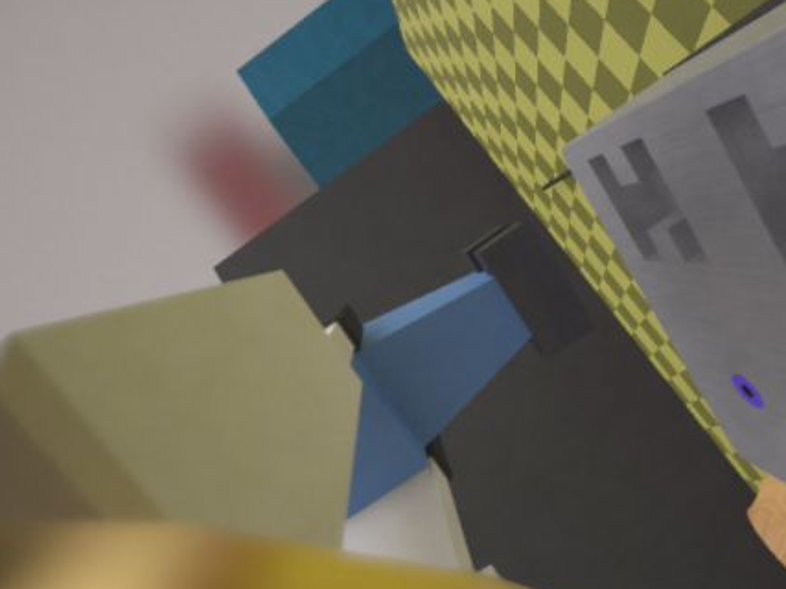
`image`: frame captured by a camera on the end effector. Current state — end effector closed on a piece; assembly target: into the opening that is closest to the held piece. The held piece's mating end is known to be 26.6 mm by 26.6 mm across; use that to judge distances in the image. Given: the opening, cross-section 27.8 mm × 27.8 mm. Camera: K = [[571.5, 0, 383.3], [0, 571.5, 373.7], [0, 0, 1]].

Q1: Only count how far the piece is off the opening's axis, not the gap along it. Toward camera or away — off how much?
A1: 5 mm away from the camera.
